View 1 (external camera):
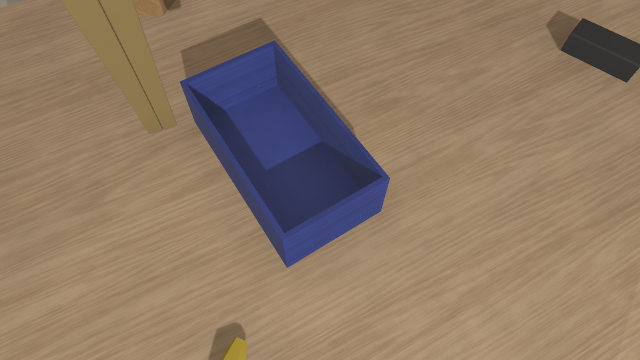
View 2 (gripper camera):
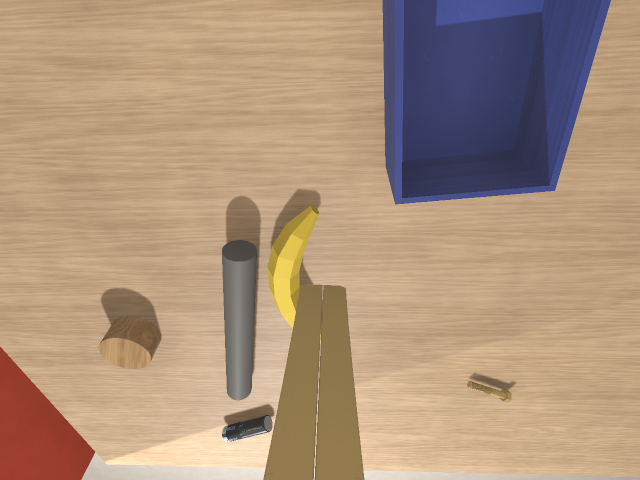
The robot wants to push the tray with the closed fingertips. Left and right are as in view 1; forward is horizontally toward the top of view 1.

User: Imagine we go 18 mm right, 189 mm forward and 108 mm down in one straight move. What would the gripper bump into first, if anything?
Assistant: Nothing
